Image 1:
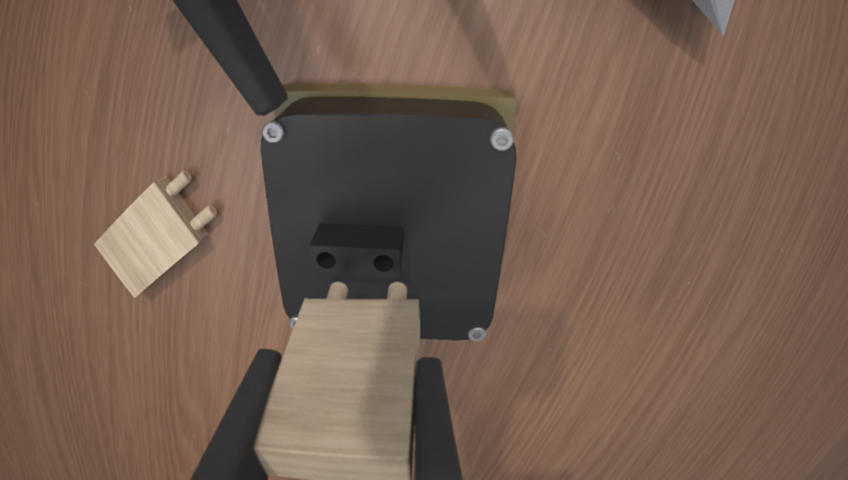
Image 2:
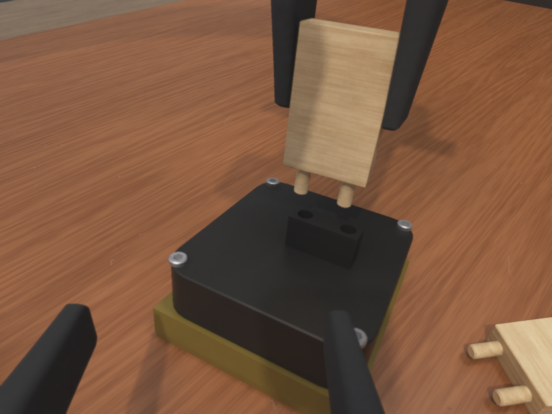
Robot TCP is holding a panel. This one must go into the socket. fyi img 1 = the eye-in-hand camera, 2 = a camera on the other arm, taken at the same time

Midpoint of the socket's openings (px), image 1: (354, 261)
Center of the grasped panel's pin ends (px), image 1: (368, 288)
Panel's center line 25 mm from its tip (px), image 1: (356, 345)
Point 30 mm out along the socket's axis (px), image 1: (337, 326)
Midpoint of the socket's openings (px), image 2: (326, 221)
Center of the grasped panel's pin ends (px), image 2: (321, 198)
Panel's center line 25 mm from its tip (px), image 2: (332, 139)
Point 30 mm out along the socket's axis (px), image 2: (340, 150)
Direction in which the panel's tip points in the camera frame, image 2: [-0.10, 0.85, 0.52]
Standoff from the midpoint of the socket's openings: 6 mm
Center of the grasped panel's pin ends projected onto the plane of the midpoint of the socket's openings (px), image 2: (319, 211)
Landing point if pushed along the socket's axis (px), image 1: (370, 276)
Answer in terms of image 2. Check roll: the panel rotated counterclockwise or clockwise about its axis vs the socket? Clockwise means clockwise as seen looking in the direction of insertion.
Counterclockwise
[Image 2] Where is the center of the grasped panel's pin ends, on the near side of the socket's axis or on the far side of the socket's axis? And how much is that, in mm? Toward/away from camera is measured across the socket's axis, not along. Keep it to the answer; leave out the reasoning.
Far side, 6 mm
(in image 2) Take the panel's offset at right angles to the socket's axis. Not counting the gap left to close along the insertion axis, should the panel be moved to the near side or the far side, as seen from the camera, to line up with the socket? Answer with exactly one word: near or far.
near
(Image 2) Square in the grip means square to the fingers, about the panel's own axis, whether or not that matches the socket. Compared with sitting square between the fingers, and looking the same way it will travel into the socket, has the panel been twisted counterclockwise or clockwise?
counterclockwise
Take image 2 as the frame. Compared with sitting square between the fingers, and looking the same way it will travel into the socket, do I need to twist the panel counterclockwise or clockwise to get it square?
clockwise
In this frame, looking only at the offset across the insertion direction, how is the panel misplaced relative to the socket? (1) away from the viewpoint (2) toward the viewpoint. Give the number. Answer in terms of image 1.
1
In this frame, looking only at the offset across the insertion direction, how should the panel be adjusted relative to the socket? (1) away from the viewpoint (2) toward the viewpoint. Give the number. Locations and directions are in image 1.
2
